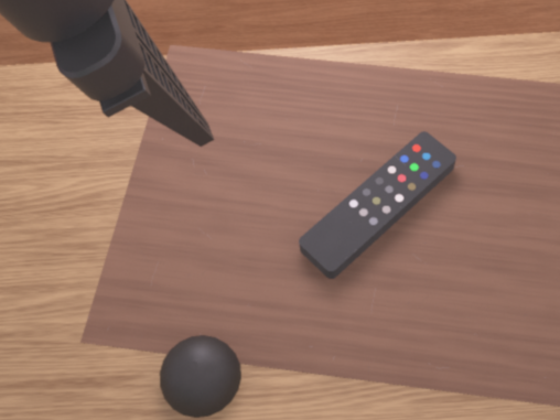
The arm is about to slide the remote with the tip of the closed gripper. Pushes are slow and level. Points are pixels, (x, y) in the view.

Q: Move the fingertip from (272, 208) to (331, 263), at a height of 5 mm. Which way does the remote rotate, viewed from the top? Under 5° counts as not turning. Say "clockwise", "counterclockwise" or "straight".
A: counterclockwise
